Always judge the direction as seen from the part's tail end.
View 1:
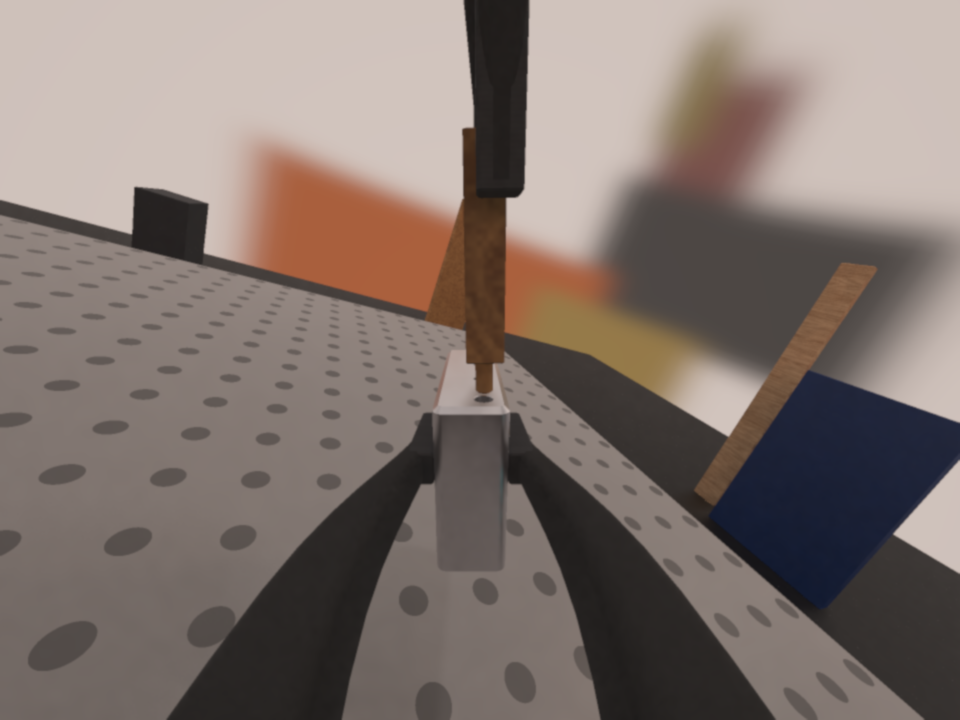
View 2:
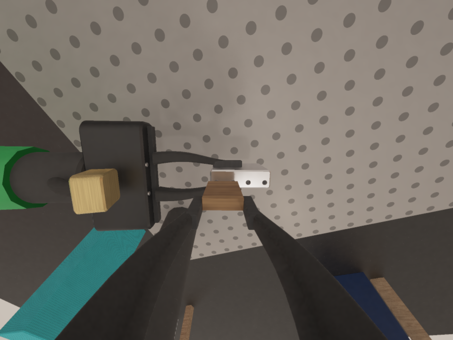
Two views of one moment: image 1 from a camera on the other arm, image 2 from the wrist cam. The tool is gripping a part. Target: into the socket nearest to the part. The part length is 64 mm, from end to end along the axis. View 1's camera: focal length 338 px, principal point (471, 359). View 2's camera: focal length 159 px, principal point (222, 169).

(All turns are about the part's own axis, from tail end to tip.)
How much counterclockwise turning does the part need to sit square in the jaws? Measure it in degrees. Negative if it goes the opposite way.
0
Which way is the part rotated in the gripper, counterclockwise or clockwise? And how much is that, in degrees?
0°
